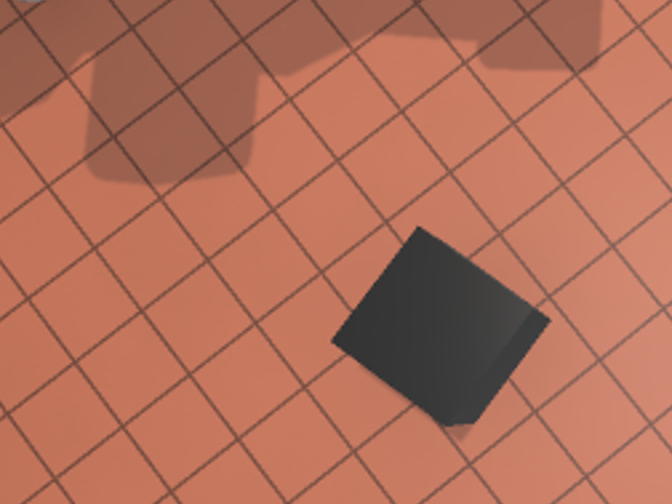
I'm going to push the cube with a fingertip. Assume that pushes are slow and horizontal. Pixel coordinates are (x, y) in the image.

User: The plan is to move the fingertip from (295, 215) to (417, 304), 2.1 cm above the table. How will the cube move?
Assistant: It slides along with almost no turn.
